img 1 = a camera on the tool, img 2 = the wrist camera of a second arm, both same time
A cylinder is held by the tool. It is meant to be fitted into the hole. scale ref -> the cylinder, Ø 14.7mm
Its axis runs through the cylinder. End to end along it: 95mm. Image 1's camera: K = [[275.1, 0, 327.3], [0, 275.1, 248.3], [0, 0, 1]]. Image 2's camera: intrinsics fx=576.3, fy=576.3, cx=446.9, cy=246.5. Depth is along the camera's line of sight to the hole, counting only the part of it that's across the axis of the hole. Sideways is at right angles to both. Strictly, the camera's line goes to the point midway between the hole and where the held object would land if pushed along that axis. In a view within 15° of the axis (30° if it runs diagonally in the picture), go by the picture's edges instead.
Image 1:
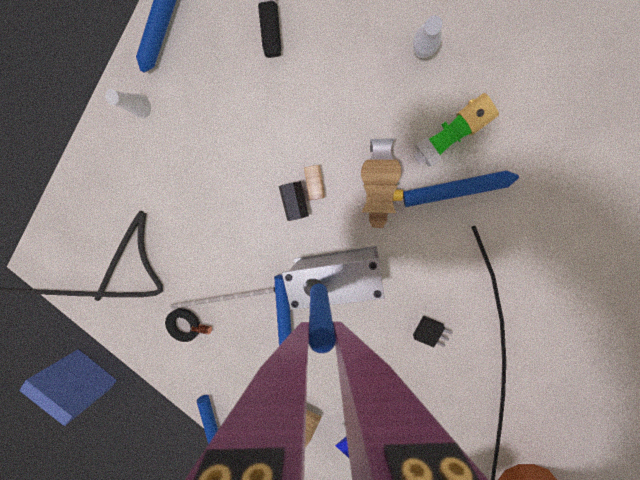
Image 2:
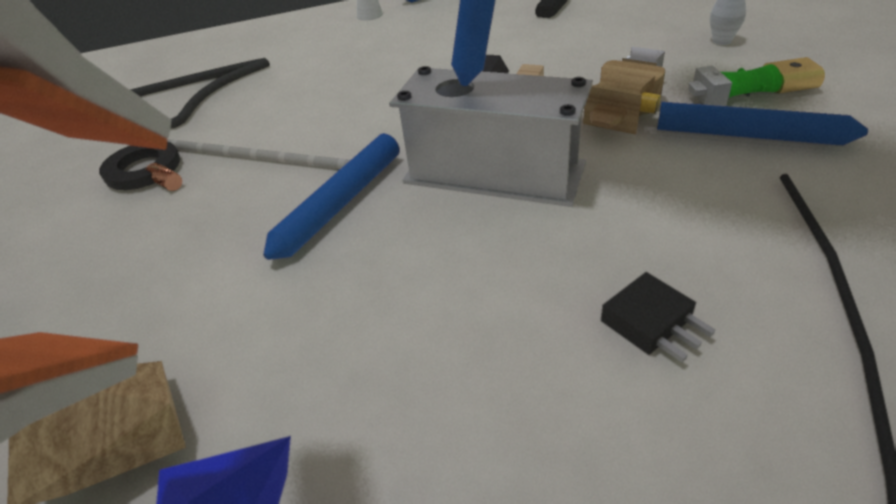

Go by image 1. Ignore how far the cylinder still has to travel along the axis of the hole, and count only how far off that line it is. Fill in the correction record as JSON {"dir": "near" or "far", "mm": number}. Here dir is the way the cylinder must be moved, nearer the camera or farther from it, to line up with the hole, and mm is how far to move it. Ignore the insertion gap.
{"dir": "far", "mm": 2.4}

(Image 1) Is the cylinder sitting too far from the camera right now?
No

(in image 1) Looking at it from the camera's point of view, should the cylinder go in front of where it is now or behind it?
behind

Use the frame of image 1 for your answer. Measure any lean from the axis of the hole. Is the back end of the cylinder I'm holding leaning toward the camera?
Yes.

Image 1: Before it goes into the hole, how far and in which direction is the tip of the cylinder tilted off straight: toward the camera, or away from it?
10° away from the camera

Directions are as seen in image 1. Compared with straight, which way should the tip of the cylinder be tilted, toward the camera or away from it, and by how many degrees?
Toward the camera, 10°

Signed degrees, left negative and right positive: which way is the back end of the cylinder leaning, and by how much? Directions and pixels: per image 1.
+8°

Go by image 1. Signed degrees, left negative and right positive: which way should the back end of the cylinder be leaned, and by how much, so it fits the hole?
-8°

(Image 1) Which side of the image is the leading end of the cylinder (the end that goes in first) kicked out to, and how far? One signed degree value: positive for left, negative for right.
8°

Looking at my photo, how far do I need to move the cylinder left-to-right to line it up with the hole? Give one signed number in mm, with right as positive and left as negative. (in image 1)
-4.6 mm

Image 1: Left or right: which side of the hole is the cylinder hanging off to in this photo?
right

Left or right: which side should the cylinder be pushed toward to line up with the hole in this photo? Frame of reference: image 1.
left
